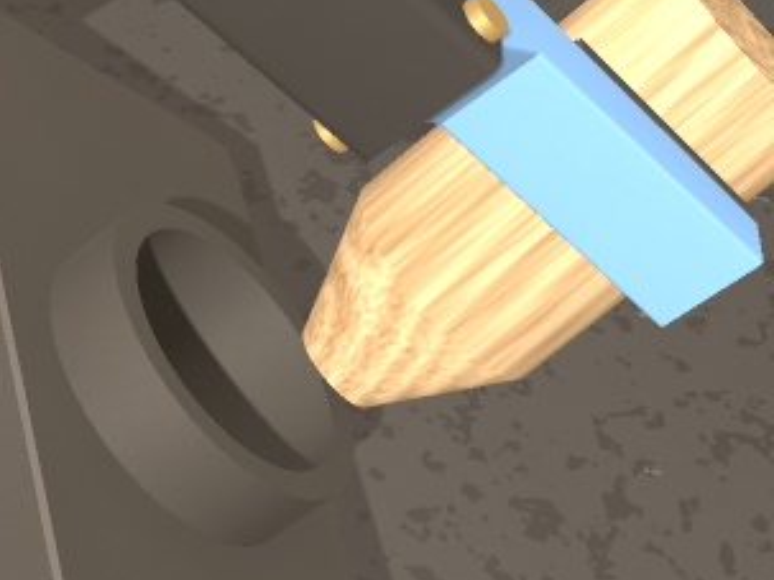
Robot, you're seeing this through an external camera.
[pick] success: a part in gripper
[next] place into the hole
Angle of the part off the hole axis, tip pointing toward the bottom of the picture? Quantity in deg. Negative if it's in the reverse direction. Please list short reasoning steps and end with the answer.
Tip at (336, 367)
50 mm back along its center line: (684, 85)
If it were straight, that would be at (695, 113)
The difference has a component of 28.3 px toward the top of the picture
At about 9.68 px/mm, that's 28.3 / 9.68 = 2.9 mm
Its rear end leans asin(2.9 / 50) = 3° that way, so its tip points toward the bottom of the picture
=> +3

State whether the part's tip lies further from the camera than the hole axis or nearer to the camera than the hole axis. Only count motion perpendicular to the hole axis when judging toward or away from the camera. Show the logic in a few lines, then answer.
Tip at (336, 367), hole at (236, 347)
Gap along the axis ≈ 2.4 mm
Pushed straight in, it lands at (320, 378)
Its miss has a component of 49.7 px further from the camera
Scale that way ≈ 3.8 px/mm
Offset = 49.7 / 3.8 = 13.1 mm
=> Further

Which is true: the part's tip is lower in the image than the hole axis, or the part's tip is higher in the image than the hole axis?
Lower

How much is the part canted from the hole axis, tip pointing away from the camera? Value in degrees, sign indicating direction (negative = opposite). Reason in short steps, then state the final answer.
If it were straight, the part would be seen about 66° from end-on
It's seen about 72° from end-on
Its rear end leans 72 - 66 = 6° further from the camera, so its tip points nearer to the camera
=> -6
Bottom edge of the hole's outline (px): (321, 465)
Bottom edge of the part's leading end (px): (367, 406)
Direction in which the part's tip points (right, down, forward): [-0.69, 0.64, 0.35]
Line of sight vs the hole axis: 65°
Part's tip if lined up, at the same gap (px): (252, 335)
